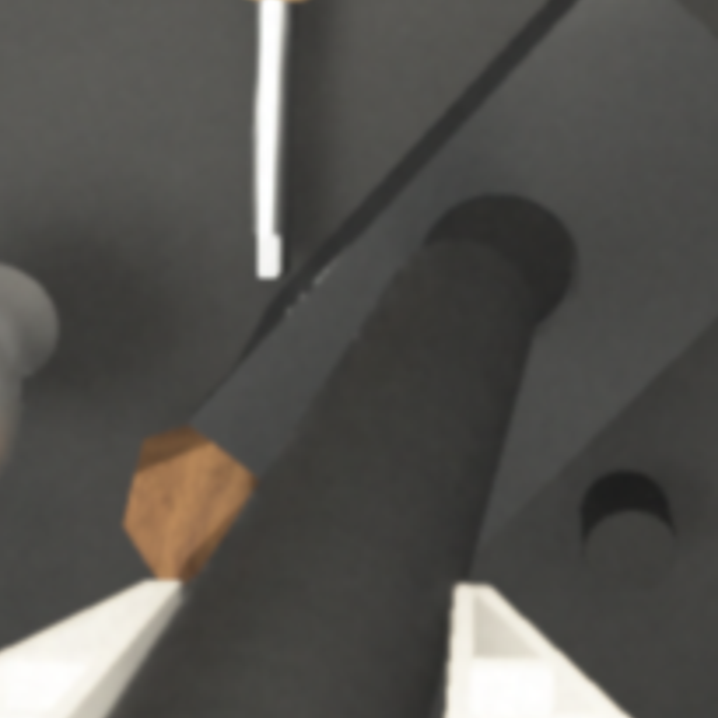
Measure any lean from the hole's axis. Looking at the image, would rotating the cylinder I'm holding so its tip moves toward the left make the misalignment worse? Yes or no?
No
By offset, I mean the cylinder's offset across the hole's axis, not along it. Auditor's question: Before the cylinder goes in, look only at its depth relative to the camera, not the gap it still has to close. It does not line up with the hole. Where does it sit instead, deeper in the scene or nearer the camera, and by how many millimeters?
Deeper in the scene, 3 mm
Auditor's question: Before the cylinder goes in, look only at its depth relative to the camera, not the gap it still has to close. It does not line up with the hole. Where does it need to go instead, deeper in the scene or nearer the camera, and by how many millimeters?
Nearer the camera, 3 mm
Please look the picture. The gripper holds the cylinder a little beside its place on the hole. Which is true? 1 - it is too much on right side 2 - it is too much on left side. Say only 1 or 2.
2
